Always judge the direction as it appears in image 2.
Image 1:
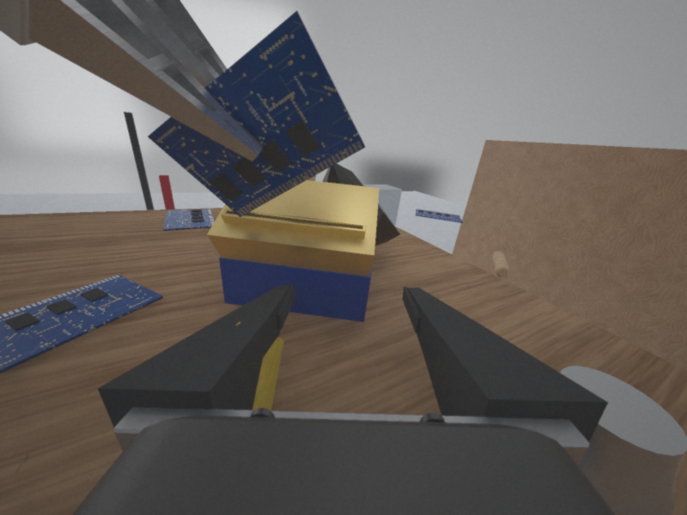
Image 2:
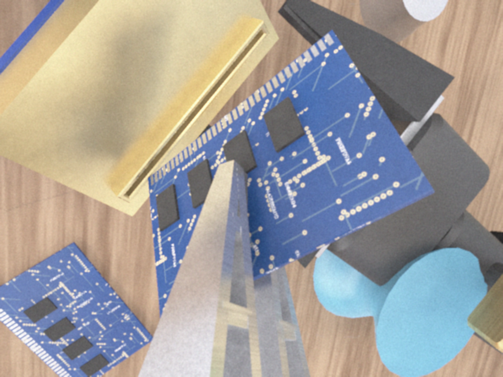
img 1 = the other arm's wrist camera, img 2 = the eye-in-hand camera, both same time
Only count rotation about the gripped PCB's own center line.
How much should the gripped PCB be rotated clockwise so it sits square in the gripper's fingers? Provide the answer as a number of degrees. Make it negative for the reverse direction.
+10
